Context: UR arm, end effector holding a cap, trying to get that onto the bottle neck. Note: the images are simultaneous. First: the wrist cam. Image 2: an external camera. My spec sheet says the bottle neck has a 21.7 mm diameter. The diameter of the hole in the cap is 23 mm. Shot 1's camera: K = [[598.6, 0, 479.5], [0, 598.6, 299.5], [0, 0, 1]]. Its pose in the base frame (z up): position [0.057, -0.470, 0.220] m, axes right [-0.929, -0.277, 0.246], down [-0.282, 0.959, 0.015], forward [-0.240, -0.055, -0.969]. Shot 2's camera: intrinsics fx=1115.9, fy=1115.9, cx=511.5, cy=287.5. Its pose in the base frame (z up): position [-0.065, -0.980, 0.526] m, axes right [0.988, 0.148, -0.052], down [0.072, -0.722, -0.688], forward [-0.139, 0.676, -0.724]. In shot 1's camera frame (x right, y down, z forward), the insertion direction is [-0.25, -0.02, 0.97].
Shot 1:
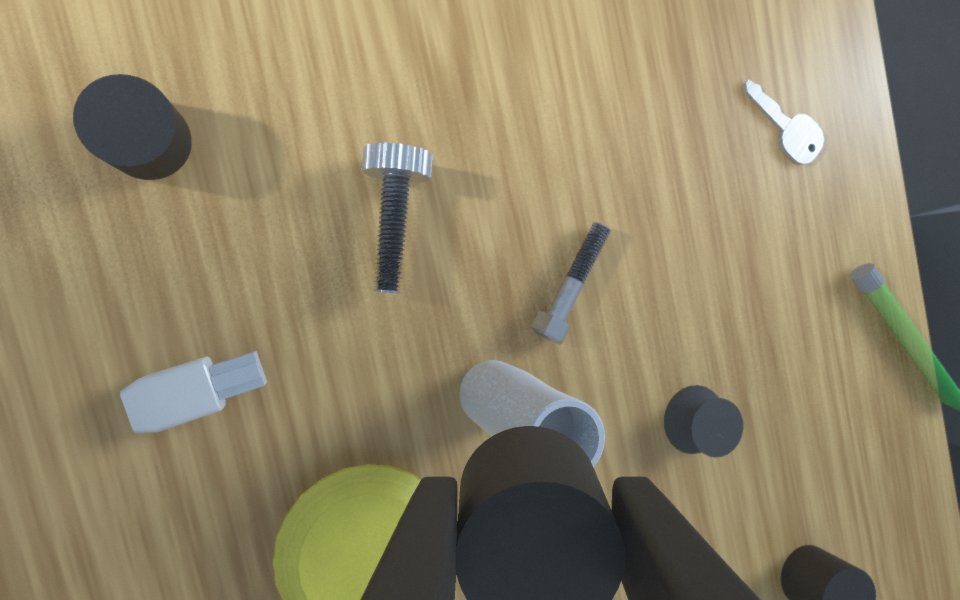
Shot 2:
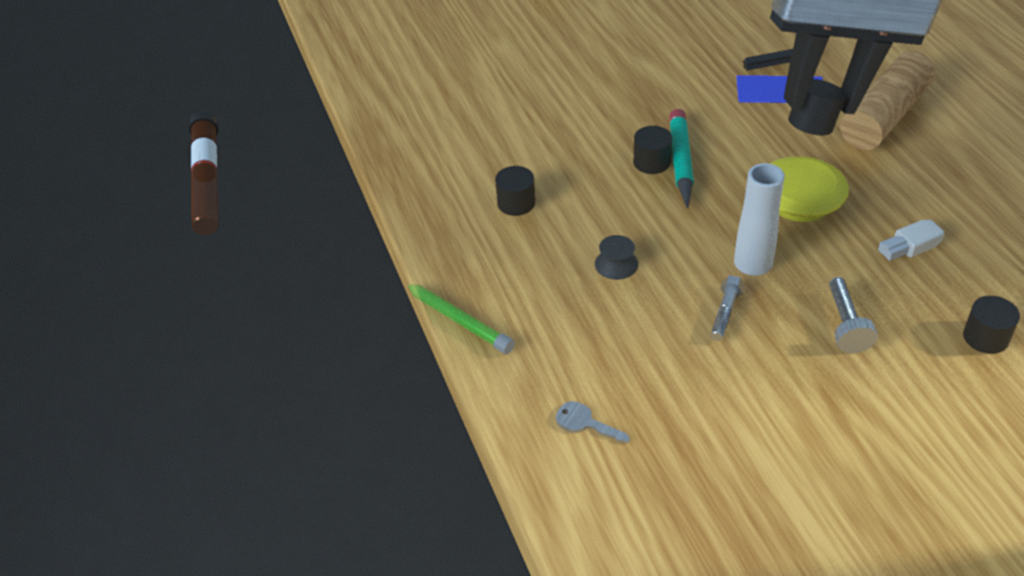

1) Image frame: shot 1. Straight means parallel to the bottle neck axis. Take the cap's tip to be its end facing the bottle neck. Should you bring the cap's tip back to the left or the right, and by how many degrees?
The left, 14°
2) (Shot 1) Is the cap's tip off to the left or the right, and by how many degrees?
The right, 14°
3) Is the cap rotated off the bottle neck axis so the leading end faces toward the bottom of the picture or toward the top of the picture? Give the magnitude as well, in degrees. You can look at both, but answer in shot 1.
Up, 9°
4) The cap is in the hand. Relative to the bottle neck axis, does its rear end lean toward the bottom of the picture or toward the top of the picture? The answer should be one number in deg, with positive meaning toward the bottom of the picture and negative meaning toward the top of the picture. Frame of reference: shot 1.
9
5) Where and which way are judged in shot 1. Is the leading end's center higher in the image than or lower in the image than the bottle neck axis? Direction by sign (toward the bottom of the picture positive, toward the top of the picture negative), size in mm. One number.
0.1
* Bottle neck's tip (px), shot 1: (567, 440)
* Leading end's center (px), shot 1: (528, 490)
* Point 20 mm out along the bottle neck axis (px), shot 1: (601, 461)
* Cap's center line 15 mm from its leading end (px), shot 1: (535, 532)
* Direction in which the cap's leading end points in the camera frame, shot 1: [0.00, -0.17, 0.98]
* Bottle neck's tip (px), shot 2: (766, 174)
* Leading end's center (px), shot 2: (810, 124)
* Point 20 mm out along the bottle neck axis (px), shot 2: (770, 148)
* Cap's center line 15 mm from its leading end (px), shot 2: (818, 101)
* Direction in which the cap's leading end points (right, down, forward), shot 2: [-0.17, 0.80, 0.57]
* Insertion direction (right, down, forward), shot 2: [0.05, 0.69, 0.72]
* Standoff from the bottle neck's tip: 34.4 mm
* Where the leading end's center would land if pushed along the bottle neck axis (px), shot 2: (802, 169)
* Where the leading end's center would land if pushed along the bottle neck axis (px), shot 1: (484, 446)
